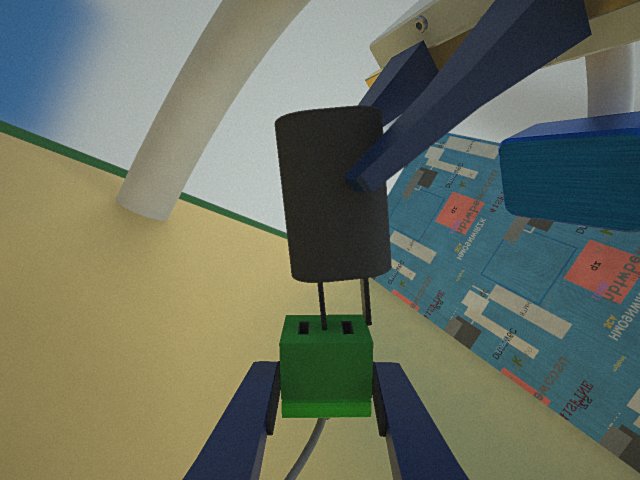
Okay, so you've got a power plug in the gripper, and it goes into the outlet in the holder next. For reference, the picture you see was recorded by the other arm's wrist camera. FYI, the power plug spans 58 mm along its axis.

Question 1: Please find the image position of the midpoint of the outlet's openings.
(325, 327)
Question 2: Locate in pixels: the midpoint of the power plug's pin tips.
(345, 324)
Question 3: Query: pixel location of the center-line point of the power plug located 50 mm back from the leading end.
(330, 148)
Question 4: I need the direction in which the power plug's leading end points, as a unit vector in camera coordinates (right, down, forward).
[0.10, 0.98, 0.15]
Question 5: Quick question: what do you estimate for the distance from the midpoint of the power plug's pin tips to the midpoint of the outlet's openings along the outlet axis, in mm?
0.9 mm
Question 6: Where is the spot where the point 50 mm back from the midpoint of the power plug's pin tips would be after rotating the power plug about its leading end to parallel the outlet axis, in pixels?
(347, 146)
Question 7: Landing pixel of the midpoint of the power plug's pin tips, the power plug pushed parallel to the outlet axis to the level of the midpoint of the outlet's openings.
(345, 326)
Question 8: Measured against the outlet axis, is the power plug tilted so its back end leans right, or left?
left
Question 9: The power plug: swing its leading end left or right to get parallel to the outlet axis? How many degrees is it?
left, 5°
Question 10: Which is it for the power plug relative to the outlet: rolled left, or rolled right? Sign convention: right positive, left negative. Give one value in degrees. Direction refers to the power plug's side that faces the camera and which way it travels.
2
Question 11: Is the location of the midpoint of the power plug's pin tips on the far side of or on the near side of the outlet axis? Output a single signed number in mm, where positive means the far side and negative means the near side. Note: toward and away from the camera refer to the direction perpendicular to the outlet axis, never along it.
0.7
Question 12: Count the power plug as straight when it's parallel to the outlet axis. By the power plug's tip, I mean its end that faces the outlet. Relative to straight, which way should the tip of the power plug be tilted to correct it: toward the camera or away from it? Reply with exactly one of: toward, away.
away
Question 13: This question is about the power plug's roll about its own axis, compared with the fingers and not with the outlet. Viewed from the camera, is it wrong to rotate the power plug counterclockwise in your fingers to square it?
No
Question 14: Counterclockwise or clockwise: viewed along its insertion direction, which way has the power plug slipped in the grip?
It has slipped clockwise in the grip.
